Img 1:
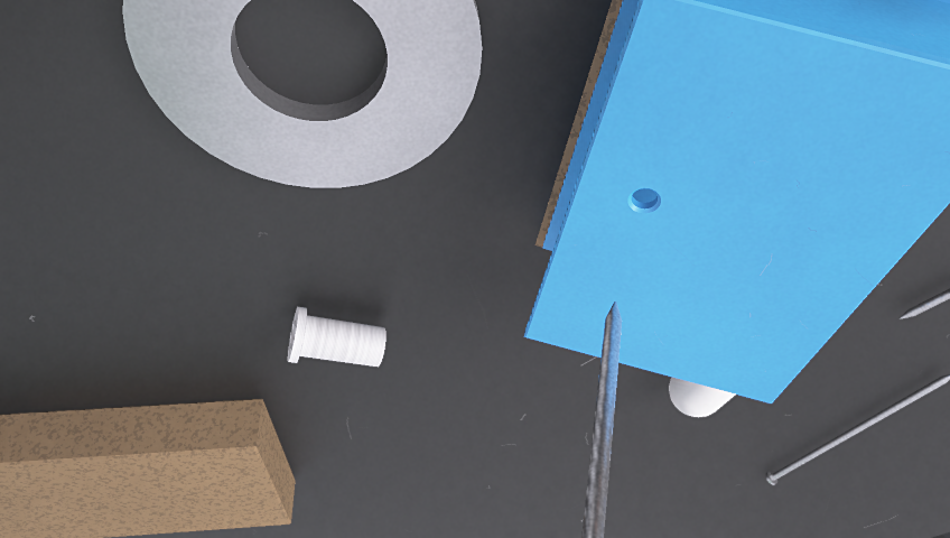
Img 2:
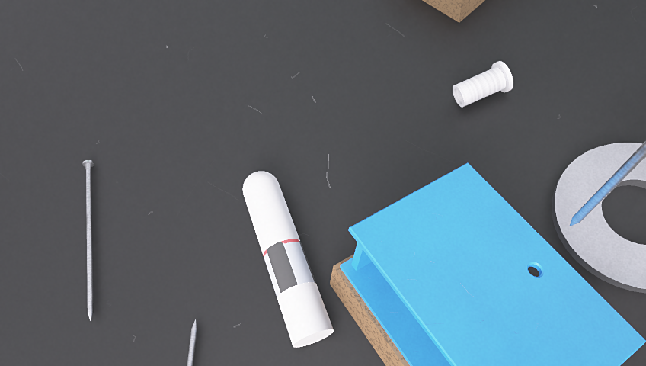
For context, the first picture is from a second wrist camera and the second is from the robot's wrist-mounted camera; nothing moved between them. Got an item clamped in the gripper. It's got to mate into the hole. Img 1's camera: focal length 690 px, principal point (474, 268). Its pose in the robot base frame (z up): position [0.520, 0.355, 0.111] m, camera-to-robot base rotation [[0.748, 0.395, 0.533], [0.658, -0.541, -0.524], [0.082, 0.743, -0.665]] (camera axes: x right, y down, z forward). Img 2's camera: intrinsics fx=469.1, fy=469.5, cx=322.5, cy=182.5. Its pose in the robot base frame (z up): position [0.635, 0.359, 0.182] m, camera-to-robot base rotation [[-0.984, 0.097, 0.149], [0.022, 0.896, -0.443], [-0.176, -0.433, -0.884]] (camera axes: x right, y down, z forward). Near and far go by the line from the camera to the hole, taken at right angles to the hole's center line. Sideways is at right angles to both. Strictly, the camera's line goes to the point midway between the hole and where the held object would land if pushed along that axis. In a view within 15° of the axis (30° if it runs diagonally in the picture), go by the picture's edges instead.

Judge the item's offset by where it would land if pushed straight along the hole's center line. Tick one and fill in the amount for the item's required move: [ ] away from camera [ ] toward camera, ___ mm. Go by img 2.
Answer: Toward camera, 3 mm

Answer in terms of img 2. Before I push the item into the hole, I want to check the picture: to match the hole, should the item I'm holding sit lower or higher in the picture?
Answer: lower

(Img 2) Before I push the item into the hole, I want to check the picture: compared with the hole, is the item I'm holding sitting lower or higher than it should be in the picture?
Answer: higher
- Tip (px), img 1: (615, 302)
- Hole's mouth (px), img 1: (644, 200)
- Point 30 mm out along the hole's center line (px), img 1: (634, 345)
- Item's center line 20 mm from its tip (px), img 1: (603, 422)
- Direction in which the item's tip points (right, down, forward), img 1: [0.21, -0.70, 0.69]
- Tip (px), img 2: (570, 225)
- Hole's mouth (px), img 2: (535, 269)
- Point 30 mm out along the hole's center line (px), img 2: (587, 219)
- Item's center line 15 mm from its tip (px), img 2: (600, 195)
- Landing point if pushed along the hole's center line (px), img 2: (535, 260)
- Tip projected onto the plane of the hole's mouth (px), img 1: (624, 206)
